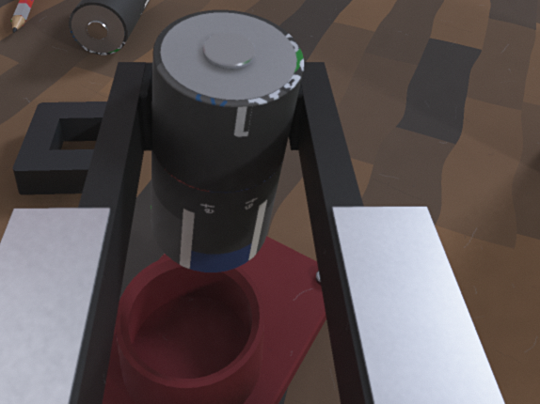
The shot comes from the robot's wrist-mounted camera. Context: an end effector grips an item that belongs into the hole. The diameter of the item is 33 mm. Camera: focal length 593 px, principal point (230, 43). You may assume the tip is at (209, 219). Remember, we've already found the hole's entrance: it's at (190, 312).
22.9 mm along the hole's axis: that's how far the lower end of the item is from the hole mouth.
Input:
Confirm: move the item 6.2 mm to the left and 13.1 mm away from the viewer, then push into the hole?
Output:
Not yet. That move goes the wrong way. Swing the item's top 4° to the left and 8° away from the viewer, pivoting on its tip. Shift the item 6.2 mm to the left and 13.1 mm toward the viewer. Then slide it straight in.
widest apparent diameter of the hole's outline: 125 px
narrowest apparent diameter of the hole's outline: 111 px
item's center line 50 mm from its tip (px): (224, 89)
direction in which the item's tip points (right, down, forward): [-0.09, 0.78, 0.62]
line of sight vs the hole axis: 35°
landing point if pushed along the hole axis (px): (210, 272)
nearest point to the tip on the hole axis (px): (188, 258)
